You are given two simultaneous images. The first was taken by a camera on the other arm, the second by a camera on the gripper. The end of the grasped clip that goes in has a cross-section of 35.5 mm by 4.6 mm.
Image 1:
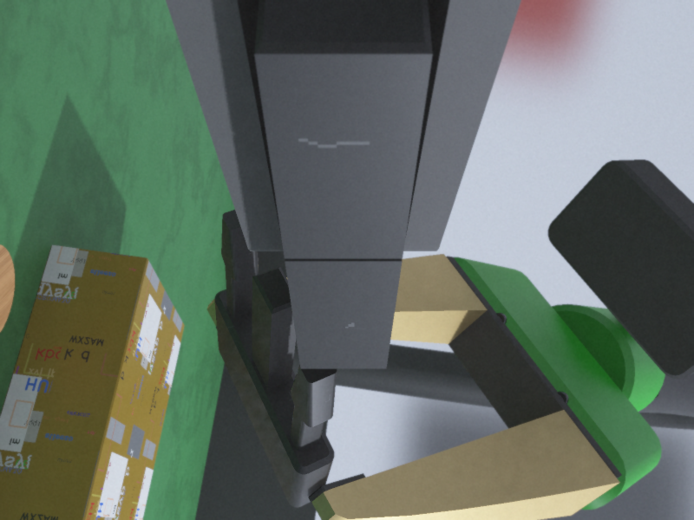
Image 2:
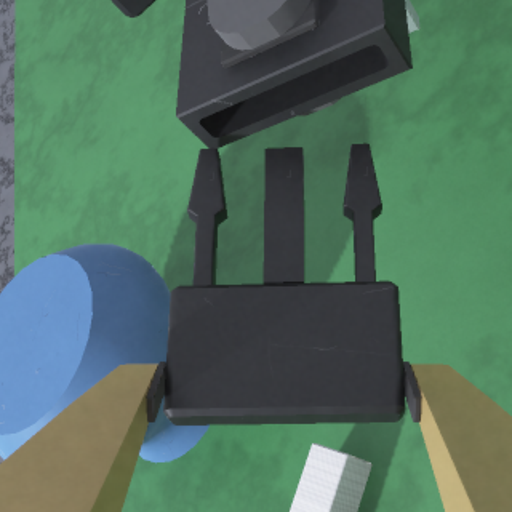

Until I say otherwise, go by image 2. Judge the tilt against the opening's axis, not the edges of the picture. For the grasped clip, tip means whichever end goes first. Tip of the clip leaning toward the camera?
Yes
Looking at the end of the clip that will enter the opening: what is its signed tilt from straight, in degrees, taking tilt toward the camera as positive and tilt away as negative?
8°
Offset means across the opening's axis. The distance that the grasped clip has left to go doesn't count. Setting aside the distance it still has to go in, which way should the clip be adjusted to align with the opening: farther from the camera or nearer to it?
Nearer
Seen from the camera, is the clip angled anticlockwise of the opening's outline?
No
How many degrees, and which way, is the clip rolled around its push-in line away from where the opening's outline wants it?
27° clockwise.
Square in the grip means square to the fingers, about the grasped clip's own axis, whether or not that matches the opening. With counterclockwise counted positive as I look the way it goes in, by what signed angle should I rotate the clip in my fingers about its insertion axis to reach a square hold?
-3°
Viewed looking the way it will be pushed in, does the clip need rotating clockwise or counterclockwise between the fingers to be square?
clockwise
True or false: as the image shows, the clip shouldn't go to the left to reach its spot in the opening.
True
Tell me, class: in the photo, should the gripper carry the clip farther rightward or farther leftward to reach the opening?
It should carry it farther rightward.
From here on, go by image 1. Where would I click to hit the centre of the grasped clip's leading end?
(276,288)
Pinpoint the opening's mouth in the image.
(343,236)
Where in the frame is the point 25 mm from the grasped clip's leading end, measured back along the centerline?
(271,361)
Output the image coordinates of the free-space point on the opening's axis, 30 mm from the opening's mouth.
(343,321)
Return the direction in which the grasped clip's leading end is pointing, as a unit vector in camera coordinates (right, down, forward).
[0.11, -0.55, -0.82]
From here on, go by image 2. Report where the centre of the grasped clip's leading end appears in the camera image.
(284,152)
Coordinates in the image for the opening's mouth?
(290,94)
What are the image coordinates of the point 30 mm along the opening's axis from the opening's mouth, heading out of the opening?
(291,231)
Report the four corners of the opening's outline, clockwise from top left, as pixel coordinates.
(196,121), (376,42), (391,65), (214,139)
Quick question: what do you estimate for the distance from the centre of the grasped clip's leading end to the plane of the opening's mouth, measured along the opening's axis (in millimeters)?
3.1
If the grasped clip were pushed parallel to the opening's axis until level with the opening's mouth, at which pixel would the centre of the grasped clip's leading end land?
(284,140)
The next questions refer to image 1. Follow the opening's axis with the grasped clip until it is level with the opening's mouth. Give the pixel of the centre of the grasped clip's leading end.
(274,278)
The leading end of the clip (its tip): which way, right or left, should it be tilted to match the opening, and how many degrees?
Left, 7°
